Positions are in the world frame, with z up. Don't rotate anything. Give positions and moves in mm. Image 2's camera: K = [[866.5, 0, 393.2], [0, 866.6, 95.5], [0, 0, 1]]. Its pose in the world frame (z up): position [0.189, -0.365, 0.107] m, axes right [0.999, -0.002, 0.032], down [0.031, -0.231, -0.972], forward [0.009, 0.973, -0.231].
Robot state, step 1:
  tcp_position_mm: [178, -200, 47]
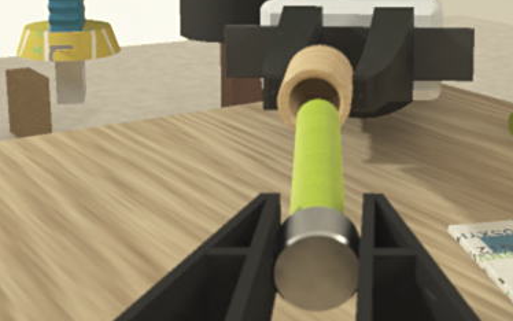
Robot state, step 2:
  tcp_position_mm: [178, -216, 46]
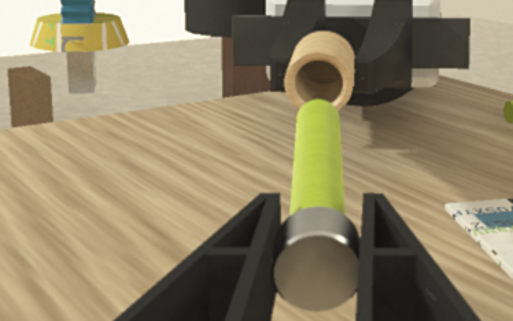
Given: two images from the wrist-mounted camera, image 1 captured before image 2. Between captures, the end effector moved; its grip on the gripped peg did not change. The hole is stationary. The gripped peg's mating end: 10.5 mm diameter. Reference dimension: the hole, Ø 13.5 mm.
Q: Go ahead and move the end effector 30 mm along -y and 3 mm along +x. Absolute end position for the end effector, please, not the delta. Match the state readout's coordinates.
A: [181, -246, 46]

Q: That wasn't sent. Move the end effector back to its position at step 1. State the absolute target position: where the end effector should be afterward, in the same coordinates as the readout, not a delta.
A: [178, -200, 47]
